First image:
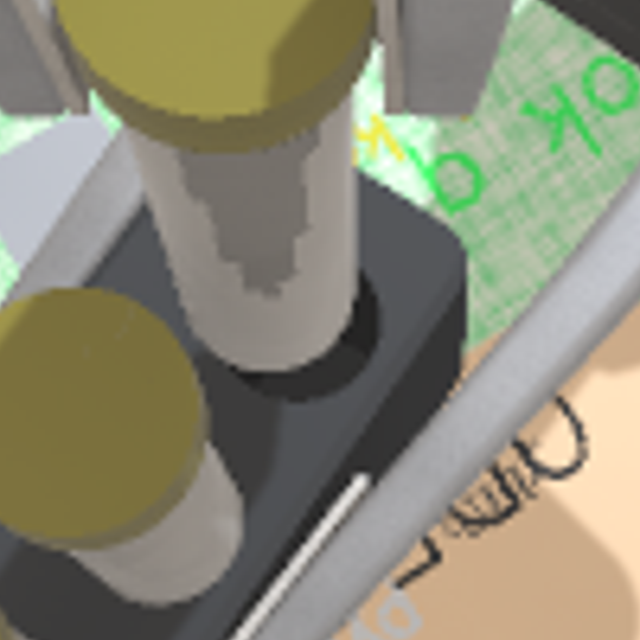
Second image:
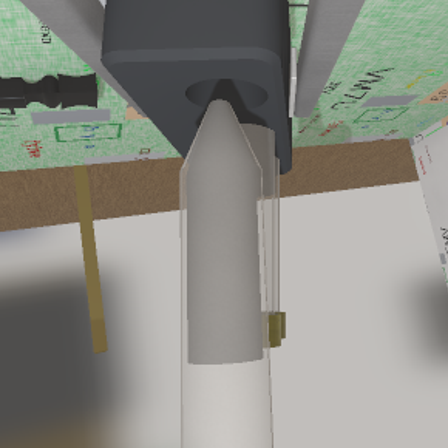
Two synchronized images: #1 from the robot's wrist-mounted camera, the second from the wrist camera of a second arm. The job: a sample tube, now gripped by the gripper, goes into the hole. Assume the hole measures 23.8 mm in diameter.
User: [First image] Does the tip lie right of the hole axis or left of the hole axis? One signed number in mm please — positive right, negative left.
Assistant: -3.5

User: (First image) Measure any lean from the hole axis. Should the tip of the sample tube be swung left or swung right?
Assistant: It should be swung right.

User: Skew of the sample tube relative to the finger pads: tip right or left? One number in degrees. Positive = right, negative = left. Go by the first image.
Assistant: -3
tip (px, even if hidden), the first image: [274, 324]
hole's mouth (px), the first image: [299, 321]
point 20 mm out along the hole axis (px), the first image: [288, 283]
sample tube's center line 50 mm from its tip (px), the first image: [258, 227]
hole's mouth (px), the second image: [227, 96]
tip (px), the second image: [219, 103]
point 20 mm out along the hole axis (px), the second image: [225, 162]
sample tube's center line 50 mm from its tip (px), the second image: [223, 276]
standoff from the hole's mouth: 1.3 mm
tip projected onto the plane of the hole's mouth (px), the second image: [219, 99]
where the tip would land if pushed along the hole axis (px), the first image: [275, 326]
